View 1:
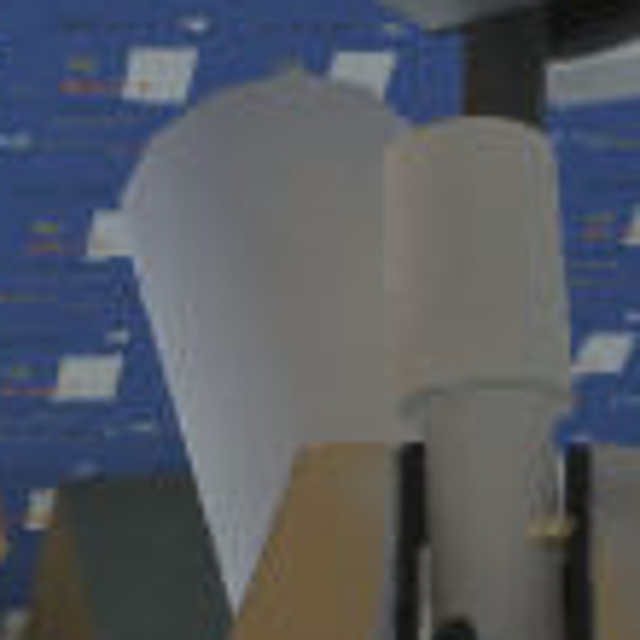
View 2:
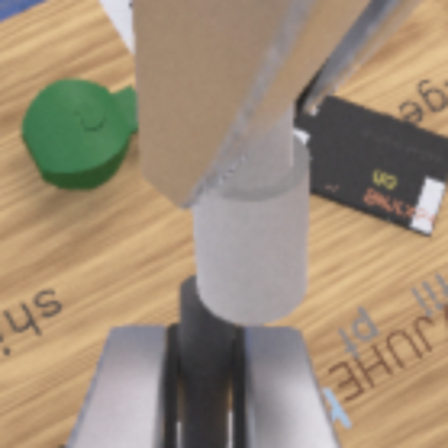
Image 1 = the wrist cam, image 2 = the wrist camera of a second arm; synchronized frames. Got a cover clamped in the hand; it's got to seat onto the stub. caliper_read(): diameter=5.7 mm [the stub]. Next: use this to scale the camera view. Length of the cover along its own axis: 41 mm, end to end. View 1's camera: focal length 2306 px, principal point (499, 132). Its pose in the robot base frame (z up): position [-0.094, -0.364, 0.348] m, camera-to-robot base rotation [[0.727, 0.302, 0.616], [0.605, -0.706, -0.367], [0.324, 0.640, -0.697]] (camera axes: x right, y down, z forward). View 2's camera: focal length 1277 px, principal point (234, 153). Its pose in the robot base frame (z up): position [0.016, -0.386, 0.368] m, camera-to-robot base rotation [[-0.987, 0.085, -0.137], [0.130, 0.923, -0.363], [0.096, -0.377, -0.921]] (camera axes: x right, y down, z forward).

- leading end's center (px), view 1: (468, 152)
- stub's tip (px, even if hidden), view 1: (503, 153)
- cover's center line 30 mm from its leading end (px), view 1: (498, 611)
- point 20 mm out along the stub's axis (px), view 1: (499, 441)
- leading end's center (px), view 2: (252, 284)
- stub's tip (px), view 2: (206, 291)
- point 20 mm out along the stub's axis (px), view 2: (207, 139)
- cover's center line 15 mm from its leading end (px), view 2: (250, 178)
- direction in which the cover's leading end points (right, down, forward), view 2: [0.02, 0.74, 0.67]
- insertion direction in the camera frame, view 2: [-0.02, 0.78, 0.63]
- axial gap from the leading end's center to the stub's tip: 1.9 mm
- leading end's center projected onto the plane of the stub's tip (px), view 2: (251, 297)
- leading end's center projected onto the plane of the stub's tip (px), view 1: (468, 126)
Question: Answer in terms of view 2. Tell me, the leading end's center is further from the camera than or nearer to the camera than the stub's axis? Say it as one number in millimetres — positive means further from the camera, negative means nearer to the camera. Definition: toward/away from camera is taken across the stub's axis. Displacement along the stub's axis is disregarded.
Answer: -0.7
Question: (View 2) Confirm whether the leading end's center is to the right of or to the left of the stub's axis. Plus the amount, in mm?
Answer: right, 4.7 mm
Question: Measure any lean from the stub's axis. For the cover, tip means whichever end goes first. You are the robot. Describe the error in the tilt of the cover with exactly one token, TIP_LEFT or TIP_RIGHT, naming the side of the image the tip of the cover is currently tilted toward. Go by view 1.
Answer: TIP_LEFT
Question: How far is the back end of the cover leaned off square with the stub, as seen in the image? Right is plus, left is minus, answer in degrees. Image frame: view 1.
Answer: 4°
